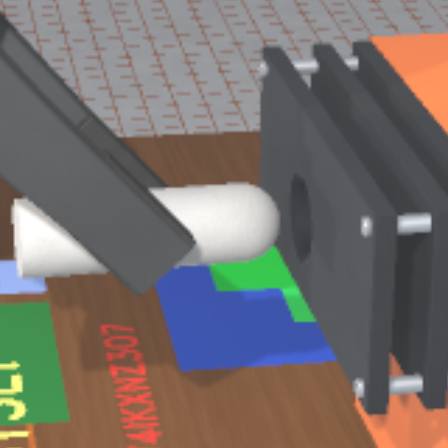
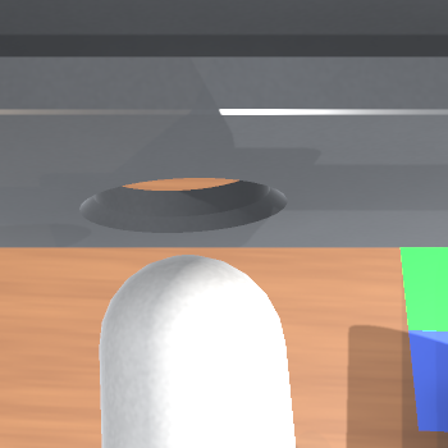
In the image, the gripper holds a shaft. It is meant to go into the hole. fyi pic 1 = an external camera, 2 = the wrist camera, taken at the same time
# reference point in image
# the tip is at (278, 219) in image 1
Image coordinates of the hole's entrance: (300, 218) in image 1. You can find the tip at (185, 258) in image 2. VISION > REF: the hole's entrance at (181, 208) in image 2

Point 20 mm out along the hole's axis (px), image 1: (236, 222)
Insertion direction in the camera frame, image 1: [0.98, -0.07, 0.18]
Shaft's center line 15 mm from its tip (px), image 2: (192, 374)
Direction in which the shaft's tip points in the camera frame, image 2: [0.00, -0.94, 0.34]
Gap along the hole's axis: 7.0 mm
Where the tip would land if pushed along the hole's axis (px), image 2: (182, 208)
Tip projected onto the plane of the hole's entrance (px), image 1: (300, 218)
